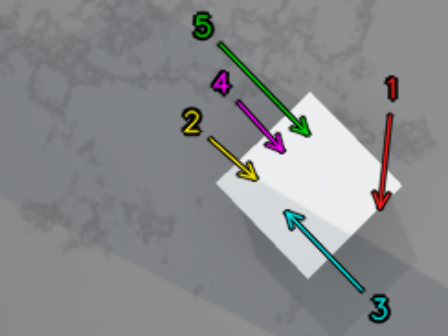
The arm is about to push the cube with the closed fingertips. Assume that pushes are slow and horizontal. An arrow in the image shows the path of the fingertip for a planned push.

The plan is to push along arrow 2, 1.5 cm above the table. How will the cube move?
It slides, and turns counterclockwise by about 15° (seen from above).
